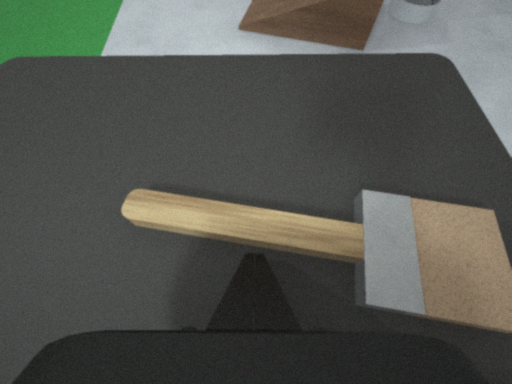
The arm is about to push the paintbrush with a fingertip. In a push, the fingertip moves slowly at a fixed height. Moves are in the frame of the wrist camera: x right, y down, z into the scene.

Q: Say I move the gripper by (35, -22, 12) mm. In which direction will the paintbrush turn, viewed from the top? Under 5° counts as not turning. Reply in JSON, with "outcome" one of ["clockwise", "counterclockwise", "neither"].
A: {"outcome": "clockwise"}

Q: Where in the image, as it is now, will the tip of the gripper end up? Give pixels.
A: (316, 211)

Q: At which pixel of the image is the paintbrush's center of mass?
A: (354, 243)

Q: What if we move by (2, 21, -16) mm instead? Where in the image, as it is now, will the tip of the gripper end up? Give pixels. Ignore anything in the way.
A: (258, 313)
